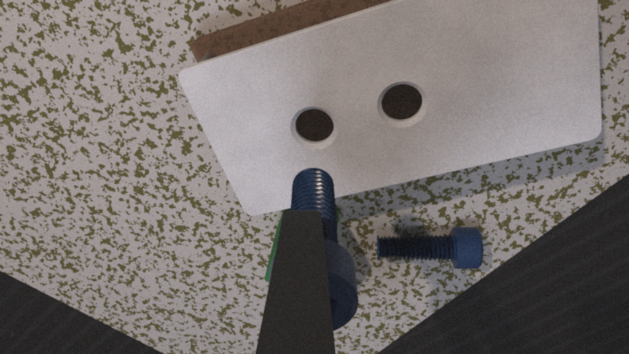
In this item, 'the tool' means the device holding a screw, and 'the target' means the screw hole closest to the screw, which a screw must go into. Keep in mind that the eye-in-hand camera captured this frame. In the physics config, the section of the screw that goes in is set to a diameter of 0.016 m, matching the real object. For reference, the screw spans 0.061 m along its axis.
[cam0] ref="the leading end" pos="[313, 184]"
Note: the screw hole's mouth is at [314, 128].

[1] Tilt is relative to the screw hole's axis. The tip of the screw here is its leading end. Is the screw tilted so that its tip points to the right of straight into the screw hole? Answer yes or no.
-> no
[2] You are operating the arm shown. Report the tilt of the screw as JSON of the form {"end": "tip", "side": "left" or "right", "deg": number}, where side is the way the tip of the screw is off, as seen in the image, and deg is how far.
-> {"end": "tip", "side": "left", "deg": 5}
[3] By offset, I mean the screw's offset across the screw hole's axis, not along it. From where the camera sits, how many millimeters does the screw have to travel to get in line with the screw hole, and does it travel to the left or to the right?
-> 3.7 mm, to the left
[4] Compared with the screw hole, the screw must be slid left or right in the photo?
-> Left
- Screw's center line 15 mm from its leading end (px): [313, 208]
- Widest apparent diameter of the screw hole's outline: 39 px
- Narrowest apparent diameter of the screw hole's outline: 35 px
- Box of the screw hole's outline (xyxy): [294, 110, 333, 145]
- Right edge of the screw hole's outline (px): [333, 132]
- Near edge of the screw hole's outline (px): [317, 111]
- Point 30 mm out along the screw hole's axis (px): [307, 162]
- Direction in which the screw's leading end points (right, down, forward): [0.00, -0.53, 0.85]
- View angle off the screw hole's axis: 27°
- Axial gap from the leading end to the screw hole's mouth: 43.6 mm
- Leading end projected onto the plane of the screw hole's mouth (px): [321, 131]
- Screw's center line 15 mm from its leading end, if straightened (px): [309, 208]
